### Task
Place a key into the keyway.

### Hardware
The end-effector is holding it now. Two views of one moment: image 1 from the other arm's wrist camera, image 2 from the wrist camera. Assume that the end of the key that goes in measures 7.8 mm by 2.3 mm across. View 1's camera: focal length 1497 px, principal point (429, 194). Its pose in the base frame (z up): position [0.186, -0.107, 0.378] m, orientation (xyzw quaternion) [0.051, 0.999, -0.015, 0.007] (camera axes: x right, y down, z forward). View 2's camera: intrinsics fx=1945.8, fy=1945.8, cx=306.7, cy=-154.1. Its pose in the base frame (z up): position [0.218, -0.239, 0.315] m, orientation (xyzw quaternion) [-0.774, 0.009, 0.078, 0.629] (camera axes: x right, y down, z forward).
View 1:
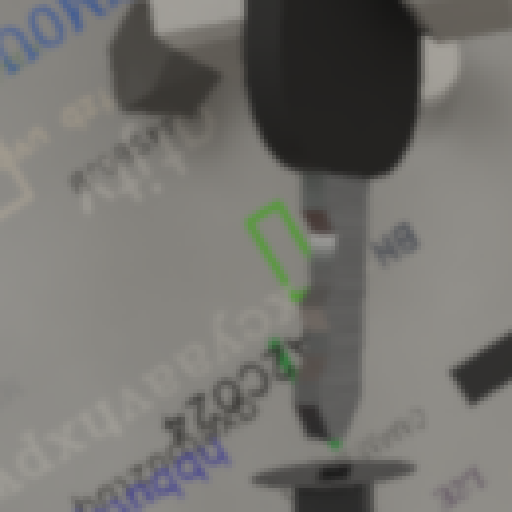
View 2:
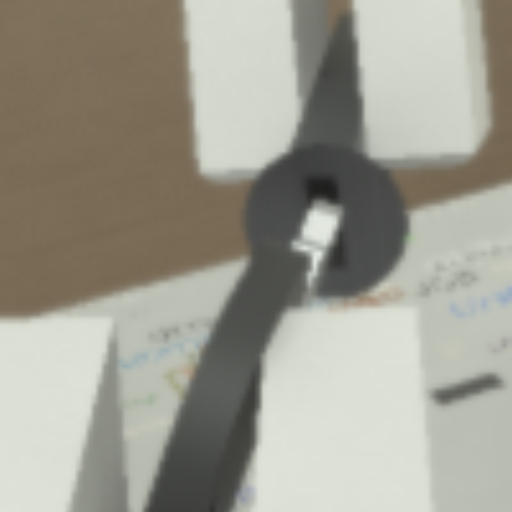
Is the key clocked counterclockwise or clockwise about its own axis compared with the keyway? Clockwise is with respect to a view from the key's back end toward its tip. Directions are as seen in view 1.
clockwise
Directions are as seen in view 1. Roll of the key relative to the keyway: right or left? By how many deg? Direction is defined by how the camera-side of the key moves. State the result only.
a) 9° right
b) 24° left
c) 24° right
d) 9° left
b
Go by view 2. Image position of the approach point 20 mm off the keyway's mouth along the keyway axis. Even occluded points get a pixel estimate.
(293, 332)
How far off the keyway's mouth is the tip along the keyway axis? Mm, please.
3 mm
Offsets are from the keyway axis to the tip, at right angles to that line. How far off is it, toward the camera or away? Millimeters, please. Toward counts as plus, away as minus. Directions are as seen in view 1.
+1 mm
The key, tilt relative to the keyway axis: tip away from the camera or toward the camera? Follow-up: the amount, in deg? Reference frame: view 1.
0°
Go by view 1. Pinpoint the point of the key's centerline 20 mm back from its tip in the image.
(335, 193)
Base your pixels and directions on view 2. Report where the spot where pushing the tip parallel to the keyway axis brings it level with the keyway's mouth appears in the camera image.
(329, 212)
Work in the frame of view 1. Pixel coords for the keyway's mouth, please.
(334, 473)
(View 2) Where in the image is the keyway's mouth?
(325, 222)
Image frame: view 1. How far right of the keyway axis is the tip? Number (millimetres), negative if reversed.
-1
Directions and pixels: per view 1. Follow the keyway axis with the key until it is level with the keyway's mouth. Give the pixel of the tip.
(328, 475)
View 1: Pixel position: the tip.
(325, 438)
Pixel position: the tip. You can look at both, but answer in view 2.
(325, 227)
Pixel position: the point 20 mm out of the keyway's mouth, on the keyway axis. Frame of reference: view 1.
(320, 230)
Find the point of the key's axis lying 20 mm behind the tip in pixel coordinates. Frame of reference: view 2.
(266, 345)
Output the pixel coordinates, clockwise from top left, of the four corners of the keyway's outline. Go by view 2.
(304, 177), (335, 175), (347, 267), (316, 269)
